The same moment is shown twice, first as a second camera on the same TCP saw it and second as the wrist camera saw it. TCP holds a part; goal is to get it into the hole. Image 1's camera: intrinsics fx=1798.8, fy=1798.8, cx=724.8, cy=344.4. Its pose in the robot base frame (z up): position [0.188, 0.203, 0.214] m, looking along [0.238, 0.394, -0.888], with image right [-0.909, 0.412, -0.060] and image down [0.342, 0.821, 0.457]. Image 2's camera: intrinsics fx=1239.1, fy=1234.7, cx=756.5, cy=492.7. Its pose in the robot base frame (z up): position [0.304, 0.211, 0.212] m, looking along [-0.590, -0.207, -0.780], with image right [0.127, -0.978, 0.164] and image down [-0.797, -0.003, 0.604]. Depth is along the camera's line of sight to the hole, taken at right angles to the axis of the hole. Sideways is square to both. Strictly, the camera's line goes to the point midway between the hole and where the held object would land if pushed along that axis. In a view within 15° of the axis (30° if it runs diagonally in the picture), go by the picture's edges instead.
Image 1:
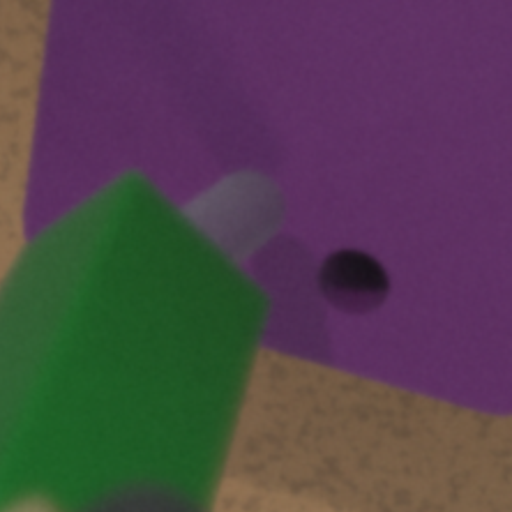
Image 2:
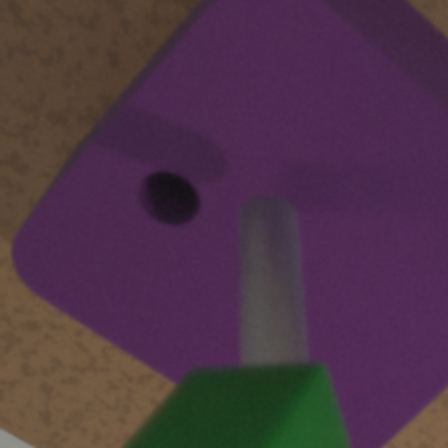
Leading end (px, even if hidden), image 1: [252, 204]
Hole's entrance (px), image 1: [353, 282]
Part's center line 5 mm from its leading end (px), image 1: [232, 220]
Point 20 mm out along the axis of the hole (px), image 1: [282, 406]
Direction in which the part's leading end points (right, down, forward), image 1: [0.03, -0.30, 0.95]
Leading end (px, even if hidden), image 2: [268, 215]
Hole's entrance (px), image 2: [169, 198]
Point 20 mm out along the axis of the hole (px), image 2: [121, 294]
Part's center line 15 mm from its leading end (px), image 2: [272, 302]
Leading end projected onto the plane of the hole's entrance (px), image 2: [276, 192]
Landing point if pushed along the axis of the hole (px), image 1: [273, 176]
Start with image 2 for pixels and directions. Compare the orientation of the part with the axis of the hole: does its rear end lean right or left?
Right
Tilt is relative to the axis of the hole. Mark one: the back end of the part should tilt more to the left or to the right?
left
